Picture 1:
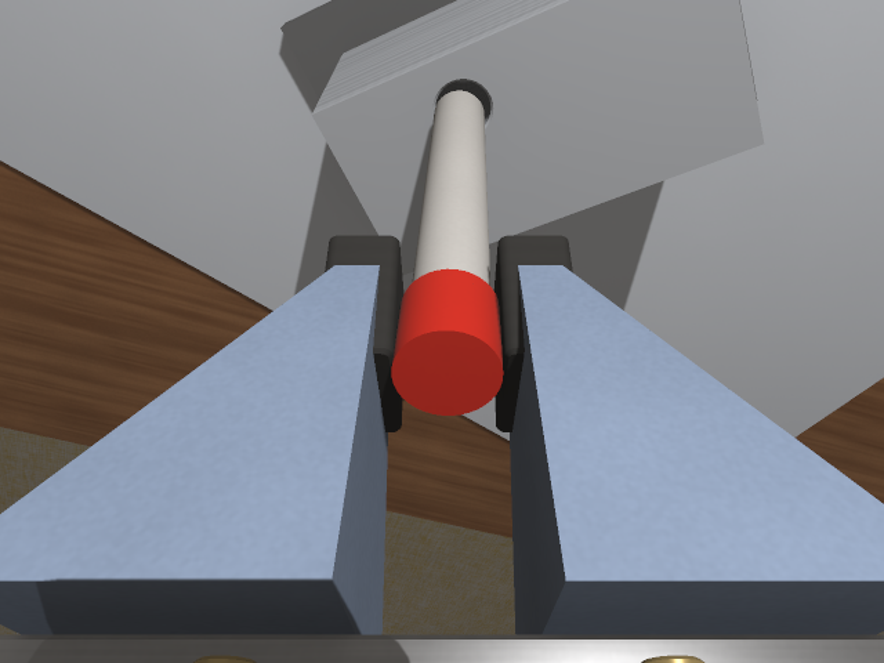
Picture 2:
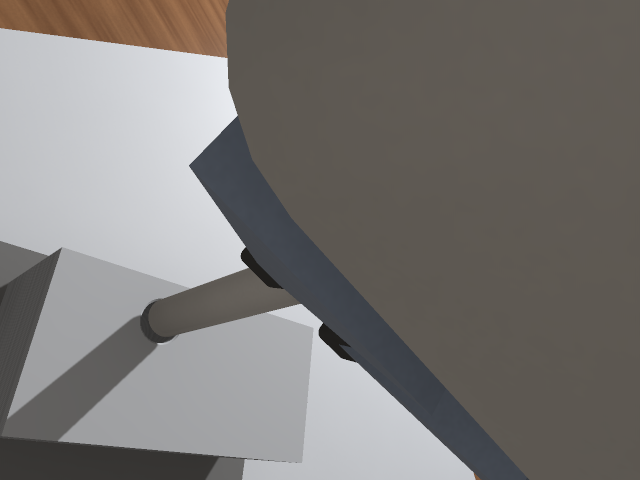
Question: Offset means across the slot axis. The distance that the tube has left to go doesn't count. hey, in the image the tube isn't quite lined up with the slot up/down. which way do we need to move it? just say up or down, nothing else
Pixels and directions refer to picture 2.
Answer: down
